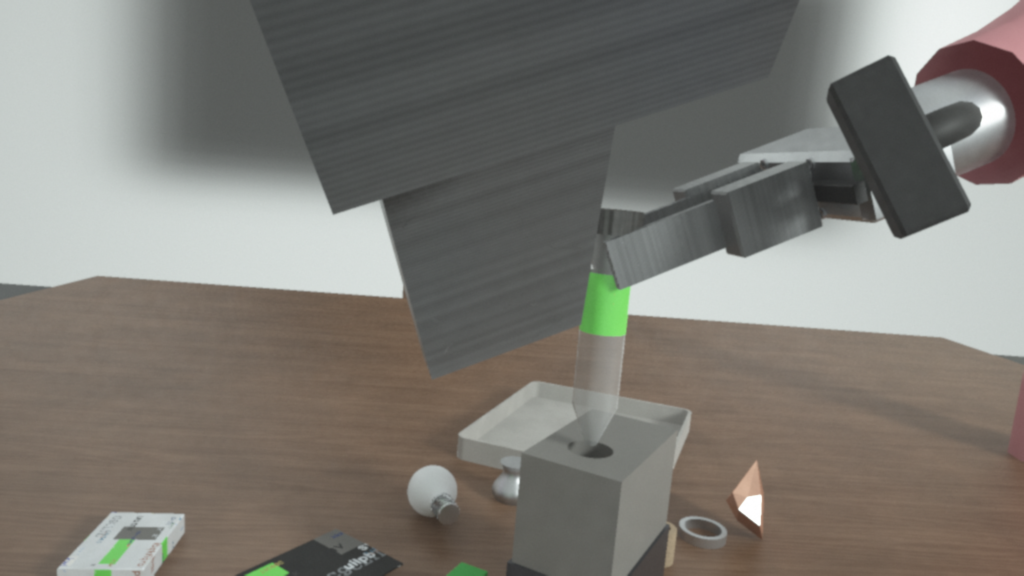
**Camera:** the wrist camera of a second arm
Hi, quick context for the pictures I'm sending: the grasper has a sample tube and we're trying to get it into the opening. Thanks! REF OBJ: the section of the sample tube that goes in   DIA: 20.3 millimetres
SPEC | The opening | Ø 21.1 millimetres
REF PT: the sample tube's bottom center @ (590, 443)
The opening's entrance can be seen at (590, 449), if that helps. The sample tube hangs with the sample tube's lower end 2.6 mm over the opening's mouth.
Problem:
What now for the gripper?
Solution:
It's lined up and straight, so guide it straight in.
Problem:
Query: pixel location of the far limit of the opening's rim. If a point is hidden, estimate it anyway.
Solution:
(591, 441)
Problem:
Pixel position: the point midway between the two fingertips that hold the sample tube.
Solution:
(600, 262)
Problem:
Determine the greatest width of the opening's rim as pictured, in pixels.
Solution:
47 px
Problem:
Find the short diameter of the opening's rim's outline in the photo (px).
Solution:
17 px
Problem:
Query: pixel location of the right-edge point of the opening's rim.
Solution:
(613, 452)
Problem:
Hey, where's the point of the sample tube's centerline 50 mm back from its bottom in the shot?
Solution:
(601, 336)
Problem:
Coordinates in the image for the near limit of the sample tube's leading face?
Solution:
(590, 445)
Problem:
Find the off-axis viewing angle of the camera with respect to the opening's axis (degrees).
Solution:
69°
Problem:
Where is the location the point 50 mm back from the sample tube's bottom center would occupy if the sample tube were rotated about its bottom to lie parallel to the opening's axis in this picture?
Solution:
(601, 336)
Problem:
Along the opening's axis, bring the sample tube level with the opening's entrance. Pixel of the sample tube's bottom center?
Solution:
(590, 449)
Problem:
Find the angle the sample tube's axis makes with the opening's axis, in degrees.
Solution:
0°
